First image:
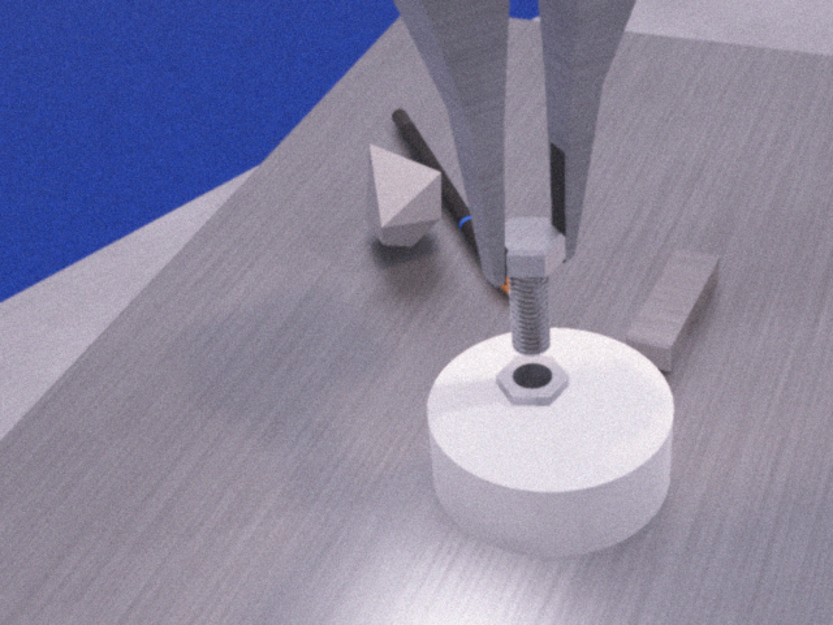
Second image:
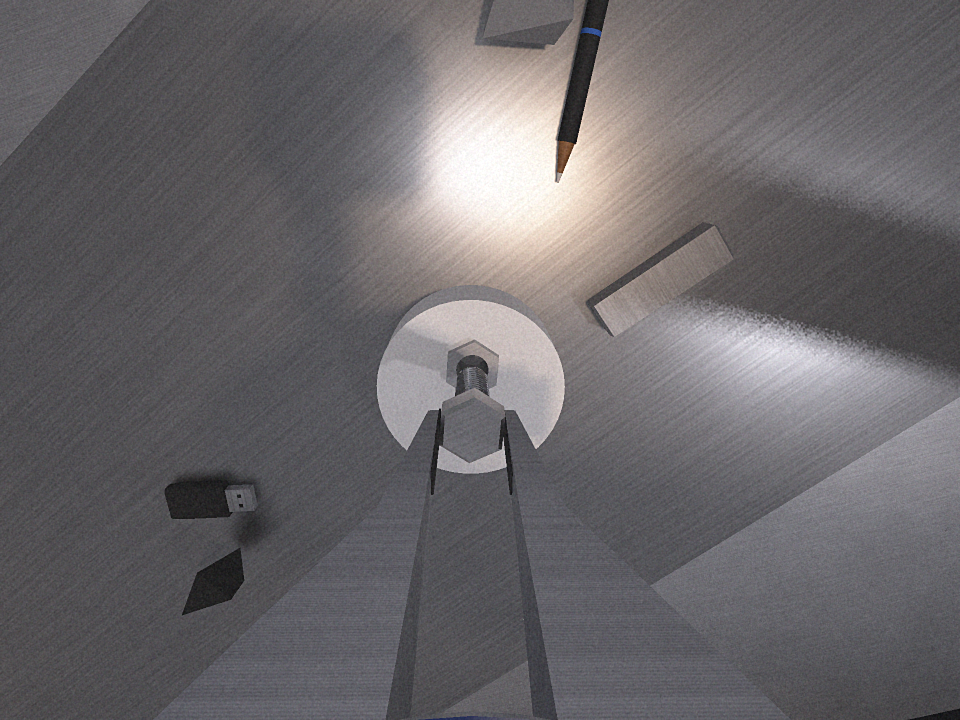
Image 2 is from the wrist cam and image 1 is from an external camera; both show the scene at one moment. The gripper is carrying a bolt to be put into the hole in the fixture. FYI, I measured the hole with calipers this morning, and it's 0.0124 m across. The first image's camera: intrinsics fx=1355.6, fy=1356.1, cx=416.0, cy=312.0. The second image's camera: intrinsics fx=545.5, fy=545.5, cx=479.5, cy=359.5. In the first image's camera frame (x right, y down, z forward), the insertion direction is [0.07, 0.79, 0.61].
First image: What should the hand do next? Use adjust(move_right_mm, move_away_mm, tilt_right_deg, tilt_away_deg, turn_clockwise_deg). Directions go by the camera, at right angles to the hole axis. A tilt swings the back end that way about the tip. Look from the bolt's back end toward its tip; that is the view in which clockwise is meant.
adjust(0.1, -0.1, 0, 0, 0)
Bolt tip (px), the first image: (531, 345)
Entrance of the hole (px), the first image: (532, 375)
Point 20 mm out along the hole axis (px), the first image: (531, 324)
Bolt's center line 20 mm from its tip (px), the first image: (529, 292)
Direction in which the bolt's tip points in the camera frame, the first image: [0.08, 0.79, 0.60]
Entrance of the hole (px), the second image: (472, 370)
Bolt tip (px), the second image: (472, 381)
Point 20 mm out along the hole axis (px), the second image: (472, 390)
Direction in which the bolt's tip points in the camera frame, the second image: [-0.01, -0.33, 0.94]
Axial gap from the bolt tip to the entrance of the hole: 12 mm
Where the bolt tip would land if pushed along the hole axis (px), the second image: (472, 369)
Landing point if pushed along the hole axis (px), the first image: (532, 375)
